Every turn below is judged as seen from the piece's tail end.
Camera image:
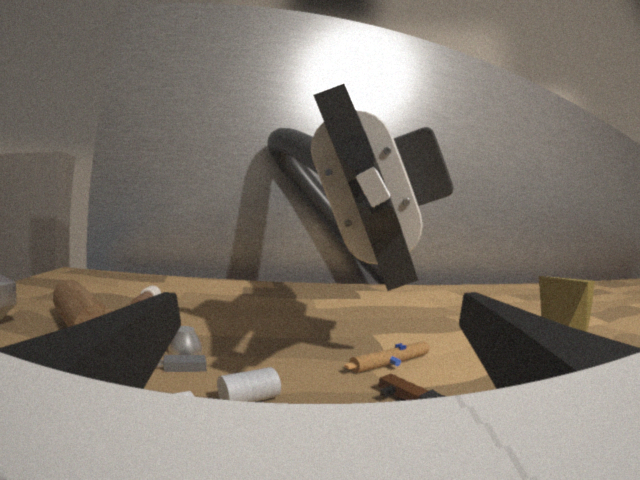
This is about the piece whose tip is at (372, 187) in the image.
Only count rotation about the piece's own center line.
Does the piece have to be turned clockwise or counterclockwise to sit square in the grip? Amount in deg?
8° counterclockwise
